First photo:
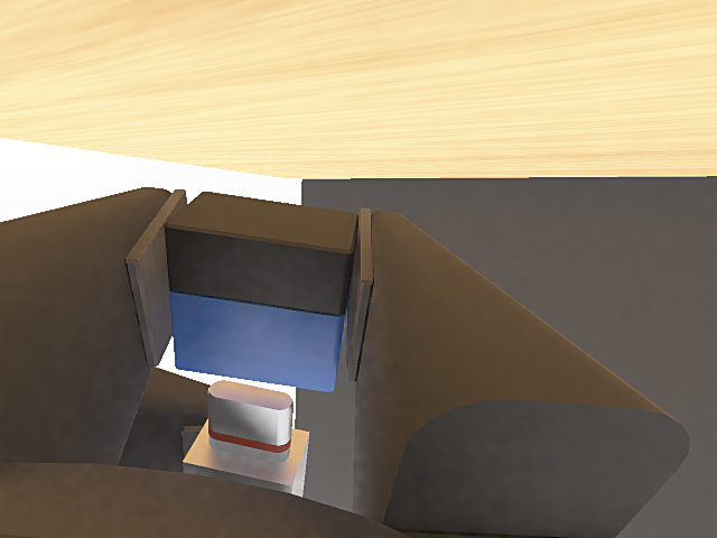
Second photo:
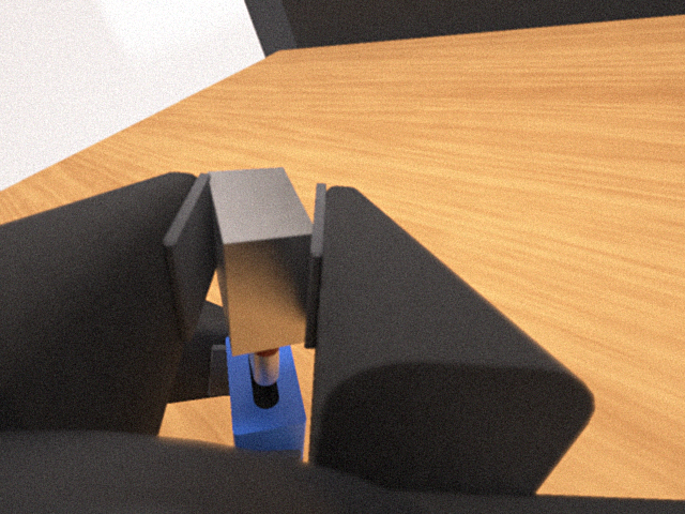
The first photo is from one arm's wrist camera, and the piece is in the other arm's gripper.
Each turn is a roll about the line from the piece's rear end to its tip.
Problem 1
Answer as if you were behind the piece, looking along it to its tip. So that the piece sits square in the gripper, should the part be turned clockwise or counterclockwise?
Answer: Clockwise
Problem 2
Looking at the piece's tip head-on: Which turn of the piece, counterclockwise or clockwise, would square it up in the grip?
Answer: Counterclockwise
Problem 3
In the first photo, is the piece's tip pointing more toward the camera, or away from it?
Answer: Toward
